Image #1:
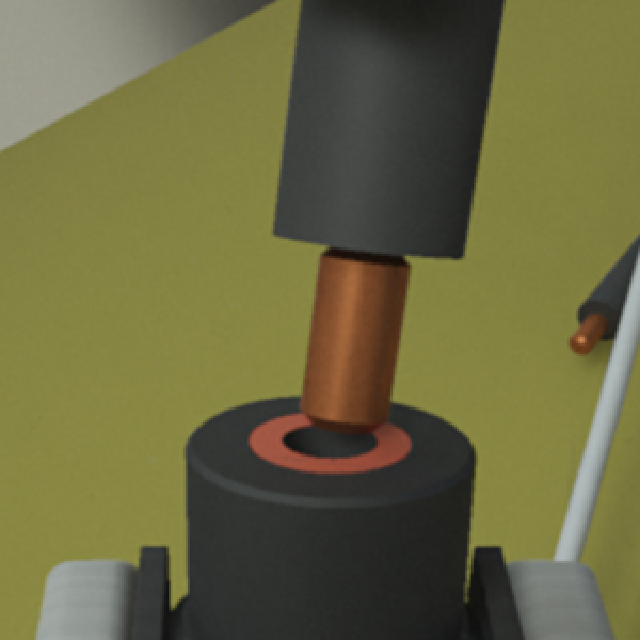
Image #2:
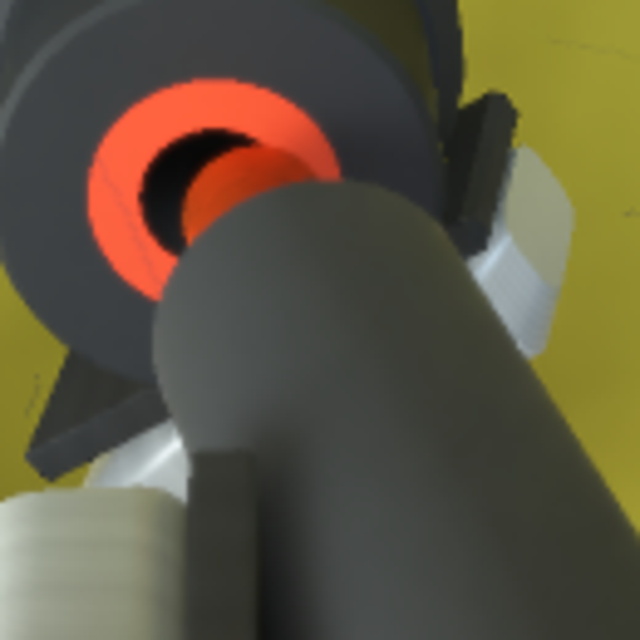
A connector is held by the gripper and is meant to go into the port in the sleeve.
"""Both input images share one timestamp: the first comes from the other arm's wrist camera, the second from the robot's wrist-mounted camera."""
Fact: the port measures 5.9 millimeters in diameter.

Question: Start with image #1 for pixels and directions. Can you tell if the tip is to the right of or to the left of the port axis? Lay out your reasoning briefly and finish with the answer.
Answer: Tip at (341, 427), port at (330, 441)
Gap along the axis ≈ 0.5 mm
Pushed straight in, it lands at (341, 435)
Its miss has a component of 11.4 px to the right
Scale that way ≈ 16.37 px/mm
Offset = 11.4 / 16.37 = 0.7 mm
Answer: Right
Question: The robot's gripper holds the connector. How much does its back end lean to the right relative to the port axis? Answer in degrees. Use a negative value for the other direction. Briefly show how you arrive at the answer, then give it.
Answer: Tip at (341, 427)
20 mm back along its center line: (389, 88)
If it were straight, that would be at (354, 87)
The difference has a component of 36.9 px to the right
At about 17.83 px/mm, that's 36.9 / 17.83 = 2.1 mm
Its back end leans asin(2.1 / 20) = 6° that way, so its tip points to the left
Answer: 6
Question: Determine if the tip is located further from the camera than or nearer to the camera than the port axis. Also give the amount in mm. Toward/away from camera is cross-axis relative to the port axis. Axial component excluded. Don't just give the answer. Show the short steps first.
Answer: Image #1: tip at (341, 427), port at (330, 441)
Image #2: tip at (249, 204), port at (215, 198)
Let g be the gap along the axis, d the offset away from image #1's camera, and s the offset to the right in image #1
s ≈ 0.7 mm
In image #1 it looks 0.9 mm out along the axis: 0.93 g + 0.37 d = 0.9
In image #2 it looks 1.3 mm across the axis (right is positive): 0.82 d + 0.57 s = 1.3
Solving: g = 0.5 mm, d = 1.1 mm
Answer: 1.1 mm further
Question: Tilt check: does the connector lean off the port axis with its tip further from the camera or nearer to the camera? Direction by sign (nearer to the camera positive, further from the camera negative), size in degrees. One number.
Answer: 10
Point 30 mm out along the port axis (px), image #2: (203, 620)
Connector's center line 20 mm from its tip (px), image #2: (375, 451)
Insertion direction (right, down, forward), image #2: [0.00, -0.46, 0.89]
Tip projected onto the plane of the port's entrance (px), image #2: (249, 198)
